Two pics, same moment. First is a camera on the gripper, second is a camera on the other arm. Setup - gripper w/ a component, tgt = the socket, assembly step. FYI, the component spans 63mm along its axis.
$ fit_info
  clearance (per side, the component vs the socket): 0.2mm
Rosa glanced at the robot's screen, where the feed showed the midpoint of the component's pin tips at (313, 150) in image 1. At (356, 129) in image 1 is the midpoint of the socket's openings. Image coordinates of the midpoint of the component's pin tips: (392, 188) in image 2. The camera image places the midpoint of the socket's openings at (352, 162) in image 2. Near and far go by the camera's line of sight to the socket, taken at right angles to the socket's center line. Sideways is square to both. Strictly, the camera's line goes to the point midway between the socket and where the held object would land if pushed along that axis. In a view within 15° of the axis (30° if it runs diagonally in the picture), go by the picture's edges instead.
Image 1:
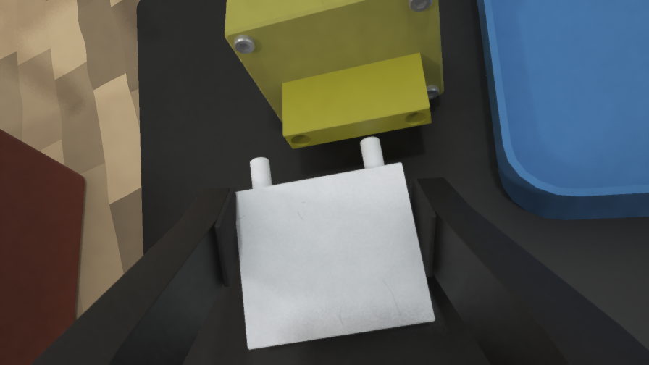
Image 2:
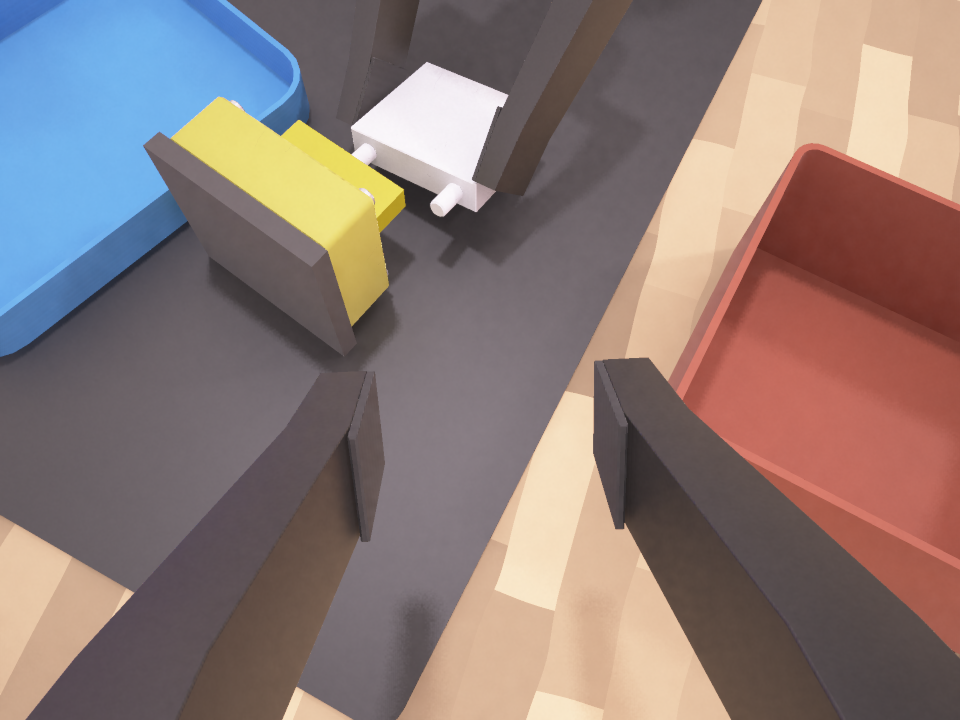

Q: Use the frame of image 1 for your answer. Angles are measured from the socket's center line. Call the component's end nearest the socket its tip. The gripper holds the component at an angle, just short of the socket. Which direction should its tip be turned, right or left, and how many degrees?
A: Right, 5 degrees
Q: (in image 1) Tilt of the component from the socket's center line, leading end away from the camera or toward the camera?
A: Toward
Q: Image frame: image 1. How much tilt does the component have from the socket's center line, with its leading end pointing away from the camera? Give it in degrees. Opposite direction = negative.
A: -9
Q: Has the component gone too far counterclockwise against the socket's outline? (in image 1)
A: No
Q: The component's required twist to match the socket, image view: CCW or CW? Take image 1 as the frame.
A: CCW
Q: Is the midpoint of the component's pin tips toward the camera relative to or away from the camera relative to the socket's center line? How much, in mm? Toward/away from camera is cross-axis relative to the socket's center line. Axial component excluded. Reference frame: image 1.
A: 7.9 mm away
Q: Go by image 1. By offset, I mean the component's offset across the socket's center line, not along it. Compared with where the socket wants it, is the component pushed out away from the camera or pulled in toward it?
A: Pushed out
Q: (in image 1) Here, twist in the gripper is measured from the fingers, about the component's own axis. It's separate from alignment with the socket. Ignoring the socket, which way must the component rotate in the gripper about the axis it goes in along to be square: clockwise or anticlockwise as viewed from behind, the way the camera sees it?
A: clockwise
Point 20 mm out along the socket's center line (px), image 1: (361, 182)
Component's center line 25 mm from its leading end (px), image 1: (324, 218)
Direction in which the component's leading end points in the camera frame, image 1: [-0.15, -0.94, 0.29]
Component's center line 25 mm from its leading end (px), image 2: (431, 151)
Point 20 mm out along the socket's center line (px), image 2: (387, 127)
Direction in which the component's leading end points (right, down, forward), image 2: [-0.54, 0.69, -0.48]
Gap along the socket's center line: 2.2 mm
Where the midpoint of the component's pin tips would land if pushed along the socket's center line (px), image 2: (388, 192)
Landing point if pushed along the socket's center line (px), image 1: (313, 144)
